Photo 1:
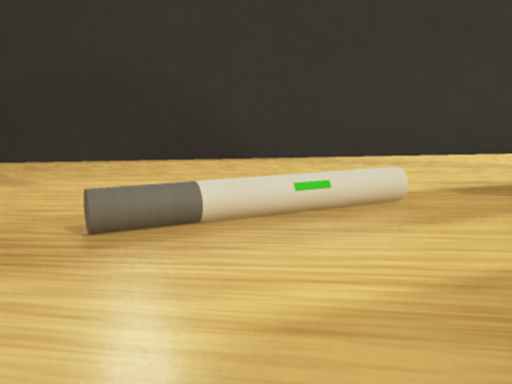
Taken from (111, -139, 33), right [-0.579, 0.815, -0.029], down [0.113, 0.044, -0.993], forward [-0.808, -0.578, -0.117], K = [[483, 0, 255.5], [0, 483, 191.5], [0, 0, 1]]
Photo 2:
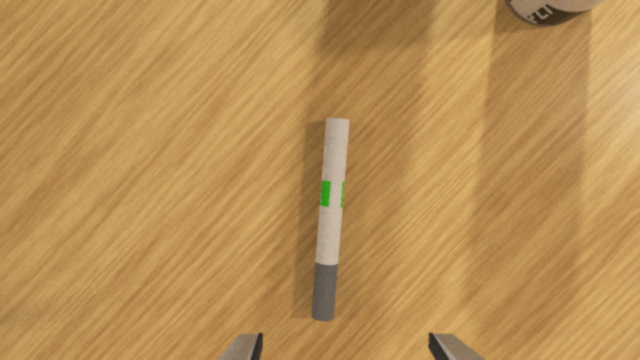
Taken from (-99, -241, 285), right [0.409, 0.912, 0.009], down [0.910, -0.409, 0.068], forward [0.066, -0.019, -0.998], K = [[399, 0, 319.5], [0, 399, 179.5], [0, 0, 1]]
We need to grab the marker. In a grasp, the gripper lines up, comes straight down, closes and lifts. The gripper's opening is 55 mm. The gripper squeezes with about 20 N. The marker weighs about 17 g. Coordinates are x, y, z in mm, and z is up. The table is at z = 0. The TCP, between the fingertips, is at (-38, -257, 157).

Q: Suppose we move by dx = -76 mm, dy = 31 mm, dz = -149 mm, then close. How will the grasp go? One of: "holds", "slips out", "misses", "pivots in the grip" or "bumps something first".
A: holds
